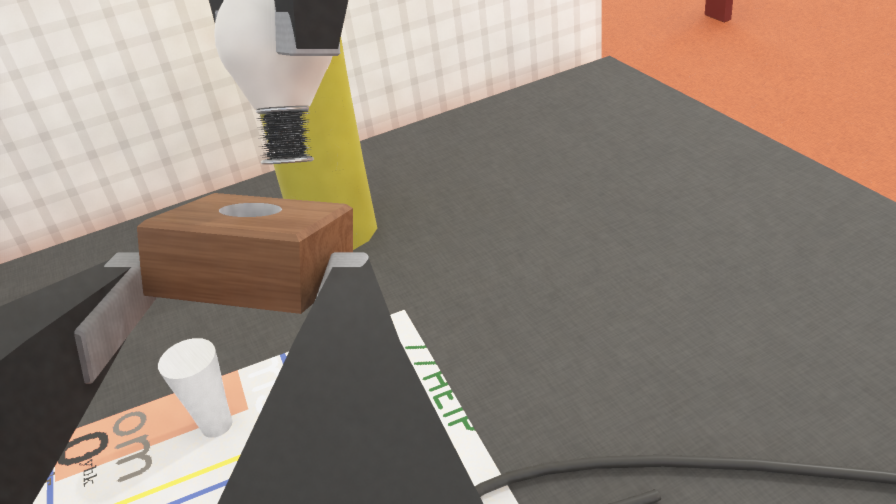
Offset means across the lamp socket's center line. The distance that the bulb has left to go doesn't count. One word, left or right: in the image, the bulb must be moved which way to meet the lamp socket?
left

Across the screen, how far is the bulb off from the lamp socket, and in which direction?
8.3 mm to the right

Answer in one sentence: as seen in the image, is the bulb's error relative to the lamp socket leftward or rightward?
Its error is rightward.

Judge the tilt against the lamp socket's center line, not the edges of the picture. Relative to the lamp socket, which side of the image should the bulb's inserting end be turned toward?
Left

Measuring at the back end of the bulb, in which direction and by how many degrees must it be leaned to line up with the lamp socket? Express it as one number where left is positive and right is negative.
-3°

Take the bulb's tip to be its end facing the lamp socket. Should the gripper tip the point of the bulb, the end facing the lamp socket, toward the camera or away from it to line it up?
Away from it

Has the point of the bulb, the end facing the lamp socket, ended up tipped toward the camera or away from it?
Toward the camera

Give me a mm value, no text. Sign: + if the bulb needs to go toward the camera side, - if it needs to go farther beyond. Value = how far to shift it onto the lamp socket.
3.8

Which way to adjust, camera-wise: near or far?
Near.

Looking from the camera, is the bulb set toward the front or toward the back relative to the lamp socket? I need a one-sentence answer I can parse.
It is set toward the back.
